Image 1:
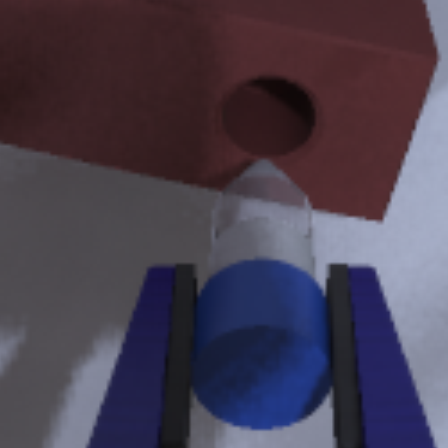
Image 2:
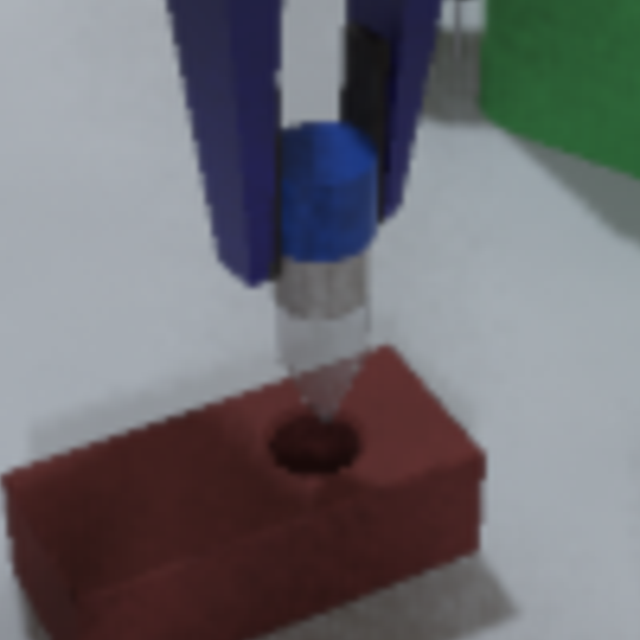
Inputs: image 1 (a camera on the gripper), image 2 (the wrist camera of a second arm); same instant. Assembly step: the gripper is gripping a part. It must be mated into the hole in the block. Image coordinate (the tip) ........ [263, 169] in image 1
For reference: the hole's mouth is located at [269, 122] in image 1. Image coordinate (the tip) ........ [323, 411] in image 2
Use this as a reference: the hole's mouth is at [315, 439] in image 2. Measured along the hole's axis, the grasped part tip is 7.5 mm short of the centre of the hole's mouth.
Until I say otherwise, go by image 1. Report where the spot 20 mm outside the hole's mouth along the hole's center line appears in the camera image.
[269, 207]
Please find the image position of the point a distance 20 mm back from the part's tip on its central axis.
[262, 258]
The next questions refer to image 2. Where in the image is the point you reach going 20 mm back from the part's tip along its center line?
[320, 293]
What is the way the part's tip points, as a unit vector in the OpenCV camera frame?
[-0.02, 0.81, 0.58]
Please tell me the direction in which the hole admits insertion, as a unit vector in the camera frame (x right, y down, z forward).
[-0.04, 0.80, 0.60]
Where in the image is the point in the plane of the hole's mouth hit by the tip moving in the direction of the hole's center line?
[323, 452]
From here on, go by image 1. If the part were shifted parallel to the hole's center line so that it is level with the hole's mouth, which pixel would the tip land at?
[263, 138]
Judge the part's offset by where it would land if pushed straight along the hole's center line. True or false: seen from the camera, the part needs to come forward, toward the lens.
True
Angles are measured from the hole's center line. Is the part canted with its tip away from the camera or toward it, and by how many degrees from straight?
Tip away from the camera, 2°
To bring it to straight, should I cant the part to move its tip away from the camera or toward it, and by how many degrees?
Tip toward the camera, 2°
